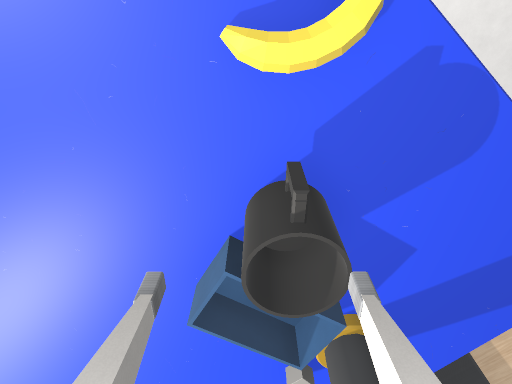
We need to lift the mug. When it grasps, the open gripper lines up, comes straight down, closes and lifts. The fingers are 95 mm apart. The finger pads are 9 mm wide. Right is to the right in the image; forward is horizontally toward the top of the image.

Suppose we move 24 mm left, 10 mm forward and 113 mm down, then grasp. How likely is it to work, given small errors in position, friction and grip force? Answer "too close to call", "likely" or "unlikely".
unlikely

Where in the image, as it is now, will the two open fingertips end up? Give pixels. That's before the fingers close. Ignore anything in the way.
[170, 174] and [285, 174]

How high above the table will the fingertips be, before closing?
45 mm

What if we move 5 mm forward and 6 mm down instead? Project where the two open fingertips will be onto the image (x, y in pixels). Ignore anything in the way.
[166, 264] and [347, 264]

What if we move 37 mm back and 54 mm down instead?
[191, 267] and [322, 267]

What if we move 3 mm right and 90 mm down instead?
[199, 198] and [322, 198]

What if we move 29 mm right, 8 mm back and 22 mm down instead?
[226, 263] and [386, 264]
